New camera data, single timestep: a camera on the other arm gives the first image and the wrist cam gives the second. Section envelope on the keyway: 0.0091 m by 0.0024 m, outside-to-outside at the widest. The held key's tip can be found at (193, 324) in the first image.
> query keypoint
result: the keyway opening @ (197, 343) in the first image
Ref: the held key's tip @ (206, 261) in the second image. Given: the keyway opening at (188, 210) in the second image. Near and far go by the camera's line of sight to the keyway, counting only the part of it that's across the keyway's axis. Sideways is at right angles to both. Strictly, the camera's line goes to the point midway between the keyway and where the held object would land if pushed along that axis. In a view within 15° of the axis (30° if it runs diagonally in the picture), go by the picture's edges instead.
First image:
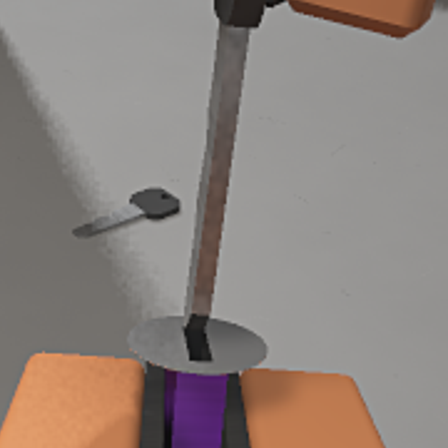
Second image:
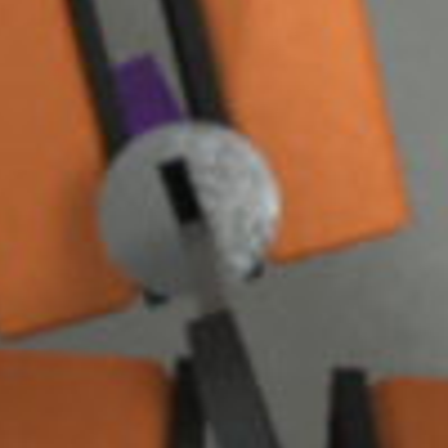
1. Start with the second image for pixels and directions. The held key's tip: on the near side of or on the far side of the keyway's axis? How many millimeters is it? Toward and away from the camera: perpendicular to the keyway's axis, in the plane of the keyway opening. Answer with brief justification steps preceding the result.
The second image: leading end at (206, 261), keyway at (188, 210)
The first image: leading end at (193, 324), keyway at (197, 343)
Let g be the gap along the axis, d the offset away from the second image's camera, and s the offset to the right in the second image
s ≈ -0.3 mm
In the second image it looks 4.3 mm out along the axis: 0.29 g + 0.96 d = 4.3
In the first image it looks 2.0 mm out along the axis: 0.92 g + 0.39 d - 0.08 s = 2.0
Solving: g = 0.3 mm, d = 4.4 mm
Final answer: 4.4 mm to the far side
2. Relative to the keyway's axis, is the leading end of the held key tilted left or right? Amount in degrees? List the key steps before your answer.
Leading end at (206, 261)
30 mm back along its center line: (241, 400)
If it were straight, that would be at (262, 393)
The difference has a component of 22.4 px left
At about 15.03 px/mm, that's 22.4 / 15.03 = 1.5 mm
Its tail end leans asin(1.5 / 30) = 3° that way, so its leading end points right
Final answer: 3 degrees right
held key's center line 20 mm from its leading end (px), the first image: (217, 146)
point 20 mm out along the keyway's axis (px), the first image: (212, 158)
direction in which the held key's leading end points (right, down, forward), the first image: [-0.11, 0.97, 0.22]
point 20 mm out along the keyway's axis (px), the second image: (220, 286)
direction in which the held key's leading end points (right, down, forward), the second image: [-0.07, -0.16, 0.98]
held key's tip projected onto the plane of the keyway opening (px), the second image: (205, 260)
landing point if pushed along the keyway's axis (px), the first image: (193, 326)
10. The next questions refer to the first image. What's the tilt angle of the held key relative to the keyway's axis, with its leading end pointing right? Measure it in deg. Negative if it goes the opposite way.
-3
